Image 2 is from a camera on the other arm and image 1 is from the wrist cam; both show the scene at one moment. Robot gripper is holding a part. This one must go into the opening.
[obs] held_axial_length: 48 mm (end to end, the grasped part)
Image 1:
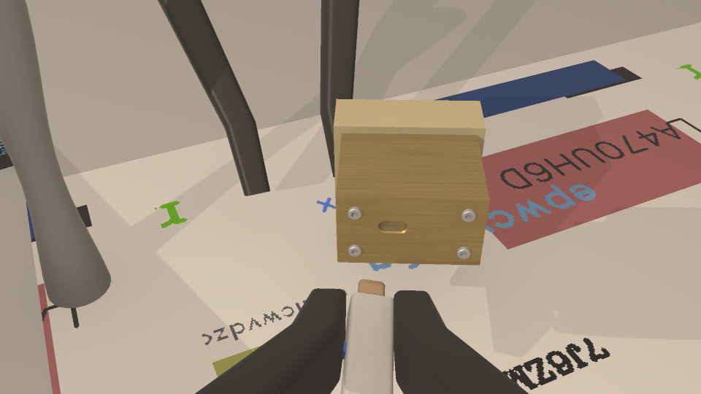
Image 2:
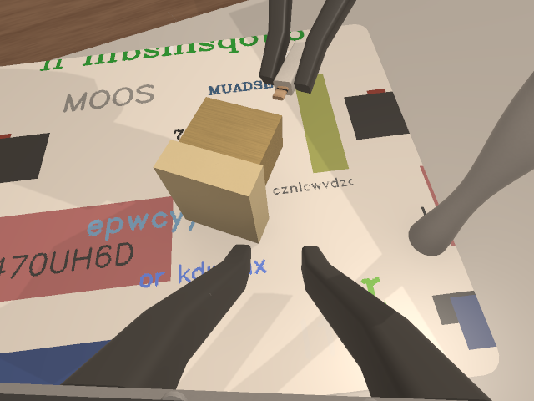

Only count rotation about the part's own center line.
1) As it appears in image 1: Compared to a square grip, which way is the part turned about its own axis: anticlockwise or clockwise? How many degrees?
9 degrees clockwise

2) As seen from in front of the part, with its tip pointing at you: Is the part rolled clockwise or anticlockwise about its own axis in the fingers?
anticlockwise

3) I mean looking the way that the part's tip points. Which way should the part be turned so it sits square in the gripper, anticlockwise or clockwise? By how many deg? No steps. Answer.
9 degrees anticlockwise

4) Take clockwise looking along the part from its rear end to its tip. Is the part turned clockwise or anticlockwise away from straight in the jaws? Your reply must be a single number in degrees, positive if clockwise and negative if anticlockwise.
9
